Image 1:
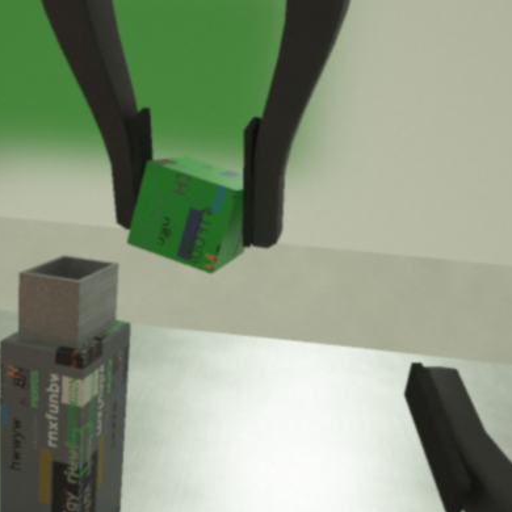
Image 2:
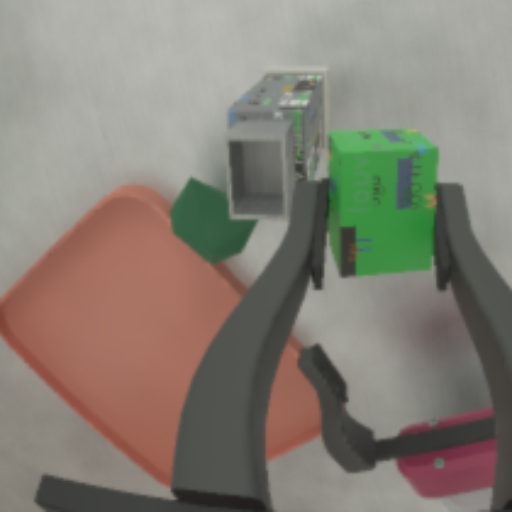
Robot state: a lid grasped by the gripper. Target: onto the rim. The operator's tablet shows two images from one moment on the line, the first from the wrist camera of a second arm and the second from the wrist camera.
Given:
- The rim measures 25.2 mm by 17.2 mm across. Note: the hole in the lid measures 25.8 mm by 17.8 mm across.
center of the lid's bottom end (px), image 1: [188, 249]
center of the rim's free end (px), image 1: [71, 267]
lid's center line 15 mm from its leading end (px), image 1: [204, 192]
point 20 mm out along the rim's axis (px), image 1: [73, 193]
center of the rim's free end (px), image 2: [256, 178]
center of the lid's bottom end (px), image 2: [370, 186]
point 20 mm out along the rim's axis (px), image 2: [241, 205]
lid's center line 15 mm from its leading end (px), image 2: [383, 206]
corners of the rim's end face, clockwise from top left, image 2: [224, 135], [285, 135], [288, 220], [230, 218]
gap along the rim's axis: 9 mm
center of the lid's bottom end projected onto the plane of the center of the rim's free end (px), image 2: [370, 174]
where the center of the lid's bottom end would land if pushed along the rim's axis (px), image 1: [185, 283]

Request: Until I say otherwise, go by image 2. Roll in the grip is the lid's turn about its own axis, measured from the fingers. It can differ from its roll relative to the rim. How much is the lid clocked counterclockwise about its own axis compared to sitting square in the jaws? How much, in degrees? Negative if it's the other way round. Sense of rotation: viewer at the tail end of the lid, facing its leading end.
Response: 0

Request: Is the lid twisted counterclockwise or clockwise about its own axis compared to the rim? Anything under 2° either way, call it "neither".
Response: neither

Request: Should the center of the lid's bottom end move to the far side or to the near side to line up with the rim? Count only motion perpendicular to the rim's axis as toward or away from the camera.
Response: far side

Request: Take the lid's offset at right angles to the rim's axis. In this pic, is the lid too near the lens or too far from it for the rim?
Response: Too near

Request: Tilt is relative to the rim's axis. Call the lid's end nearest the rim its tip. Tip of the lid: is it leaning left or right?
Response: Left.

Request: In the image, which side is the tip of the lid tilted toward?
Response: Left

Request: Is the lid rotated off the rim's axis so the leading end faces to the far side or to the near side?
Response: far side
